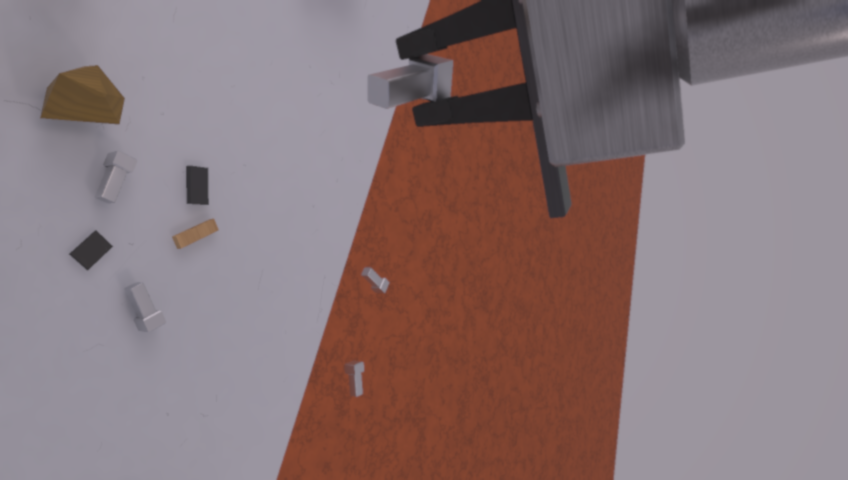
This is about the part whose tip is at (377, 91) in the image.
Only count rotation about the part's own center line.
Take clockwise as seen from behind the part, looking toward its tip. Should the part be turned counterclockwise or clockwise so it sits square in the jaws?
clockwise
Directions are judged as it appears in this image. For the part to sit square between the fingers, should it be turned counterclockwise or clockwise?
counterclockwise
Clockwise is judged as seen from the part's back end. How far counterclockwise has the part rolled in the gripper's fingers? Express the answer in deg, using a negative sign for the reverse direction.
+21
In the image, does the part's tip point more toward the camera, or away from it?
toward
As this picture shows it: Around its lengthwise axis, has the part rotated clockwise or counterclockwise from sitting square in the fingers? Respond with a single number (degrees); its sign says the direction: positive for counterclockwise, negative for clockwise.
-21
